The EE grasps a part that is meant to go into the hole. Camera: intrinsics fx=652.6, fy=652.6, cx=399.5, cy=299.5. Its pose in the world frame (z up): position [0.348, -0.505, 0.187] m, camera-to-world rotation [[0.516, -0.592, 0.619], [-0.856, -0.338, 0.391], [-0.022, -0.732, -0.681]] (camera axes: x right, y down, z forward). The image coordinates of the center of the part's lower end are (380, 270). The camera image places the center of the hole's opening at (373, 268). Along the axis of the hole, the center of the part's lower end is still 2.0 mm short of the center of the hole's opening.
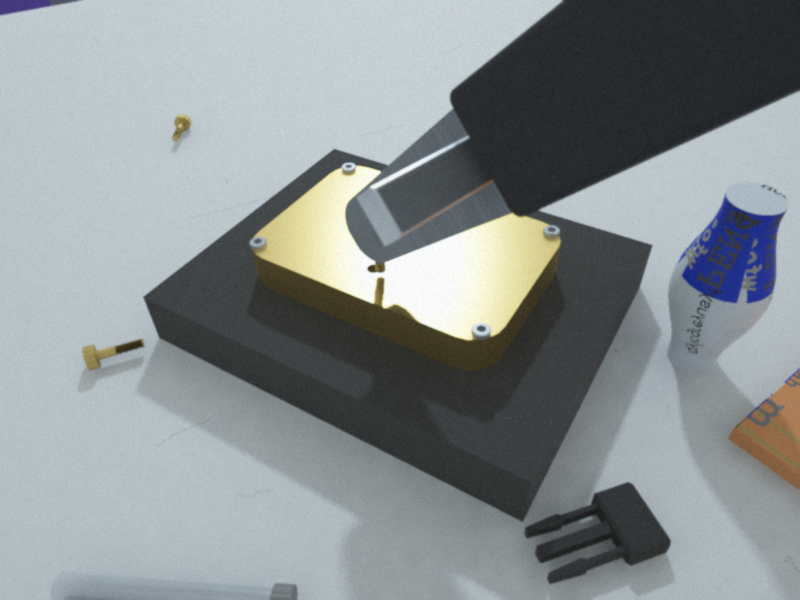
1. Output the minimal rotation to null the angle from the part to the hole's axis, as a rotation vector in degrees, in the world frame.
[2, 2, 0]

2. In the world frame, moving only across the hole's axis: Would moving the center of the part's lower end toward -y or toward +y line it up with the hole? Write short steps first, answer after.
Move to the right ≈ -2.5 mm, along [0.57, -0.82, 0.00]
Move away from the viewer ≈ 3.5 mm, along [0.82, 0.57, 0.00]
y: -2.5 × -0.82 + 3.5 × 0.57 = 4.0 mm
Final answer: +y

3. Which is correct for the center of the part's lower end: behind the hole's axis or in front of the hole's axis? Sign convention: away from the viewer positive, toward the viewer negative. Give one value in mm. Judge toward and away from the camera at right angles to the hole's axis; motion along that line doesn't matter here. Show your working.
Leading end at (380, 270), hole at (373, 268)
Gap along the axis ≈ 2.0 mm
Pushed straight in, it lands at (381, 274)
Its miss has a component of 6.3 px toward the viewer
Scale that way ≈ 1.79 px/mm
Offset = 6.3 / 1.79 = 3.5 mm
Final answer: -3.5

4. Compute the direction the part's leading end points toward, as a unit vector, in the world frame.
[0.04, -0.03, -1.00]

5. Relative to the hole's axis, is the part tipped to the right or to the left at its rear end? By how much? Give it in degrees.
Hard to tell from this view: probably between 21 degrees left and 7 degrees right. A closer look or another angle would help.

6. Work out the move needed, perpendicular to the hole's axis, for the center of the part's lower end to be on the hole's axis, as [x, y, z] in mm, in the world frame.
[1.5, 4.1, 0.0]

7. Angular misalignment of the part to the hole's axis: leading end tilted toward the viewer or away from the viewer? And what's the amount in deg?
Can't tell exactly from this view: somewhere between 16 degrees toward and 12 degrees away. A closer look or another angle would help.
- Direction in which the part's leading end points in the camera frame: [0.07, 0.72, 0.69]
